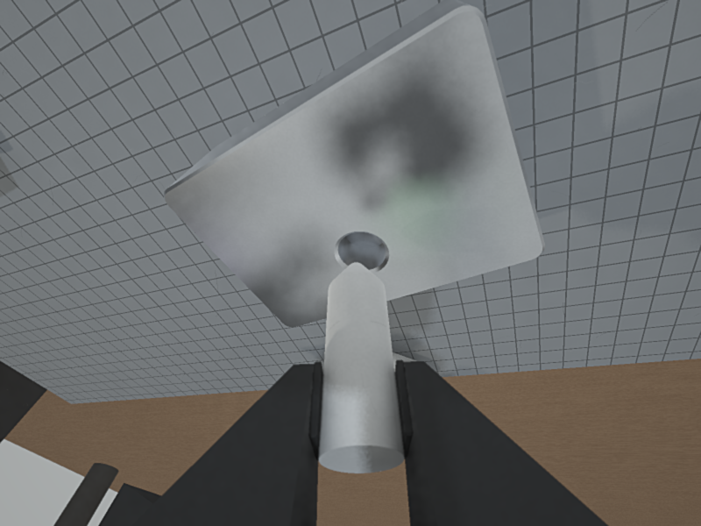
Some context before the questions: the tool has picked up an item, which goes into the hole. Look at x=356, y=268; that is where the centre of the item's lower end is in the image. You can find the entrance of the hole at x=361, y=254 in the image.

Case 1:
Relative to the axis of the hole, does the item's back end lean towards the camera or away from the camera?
Away

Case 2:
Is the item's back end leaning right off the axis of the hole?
Yes

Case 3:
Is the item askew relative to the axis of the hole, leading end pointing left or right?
Left

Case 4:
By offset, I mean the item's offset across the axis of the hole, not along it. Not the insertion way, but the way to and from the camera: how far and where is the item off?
9.9 mm too close to the camera
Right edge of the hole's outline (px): x=385, y=258
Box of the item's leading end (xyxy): [348, 262, 363, 273]
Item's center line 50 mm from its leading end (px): x=360, y=429
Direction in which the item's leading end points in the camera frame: [-0.01, -0.68, 0.73]
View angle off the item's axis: 44°
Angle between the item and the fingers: 0°
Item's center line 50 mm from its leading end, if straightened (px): x=327, y=422
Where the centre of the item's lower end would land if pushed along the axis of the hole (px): x=362, y=233
